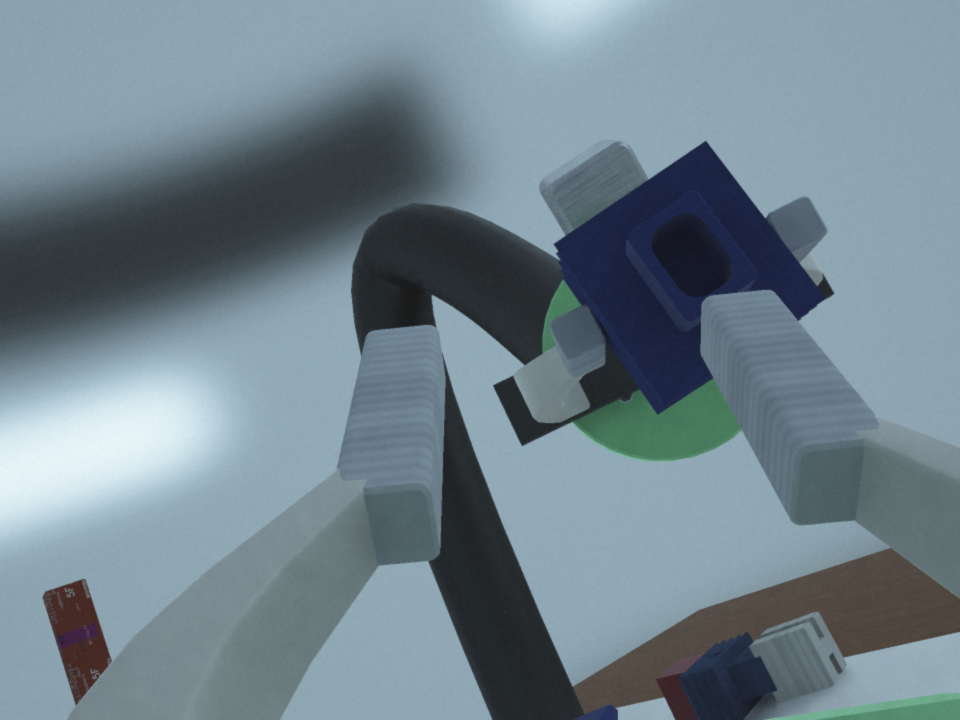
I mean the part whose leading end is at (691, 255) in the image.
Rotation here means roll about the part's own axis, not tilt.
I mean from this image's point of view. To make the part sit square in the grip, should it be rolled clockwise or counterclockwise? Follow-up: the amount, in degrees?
8 deg clockwise
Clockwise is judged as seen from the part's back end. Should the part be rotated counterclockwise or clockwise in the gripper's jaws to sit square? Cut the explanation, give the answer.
counterclockwise
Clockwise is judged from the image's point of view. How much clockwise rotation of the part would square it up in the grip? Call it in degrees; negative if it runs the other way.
8
